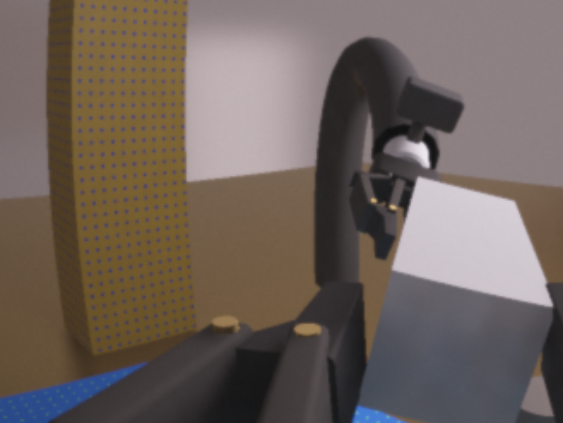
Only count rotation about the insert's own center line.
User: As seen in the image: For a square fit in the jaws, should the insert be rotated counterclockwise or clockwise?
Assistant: counterclockwise
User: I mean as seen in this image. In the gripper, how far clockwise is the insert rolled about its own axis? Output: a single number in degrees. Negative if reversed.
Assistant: 14.8
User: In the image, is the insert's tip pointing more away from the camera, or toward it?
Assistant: away
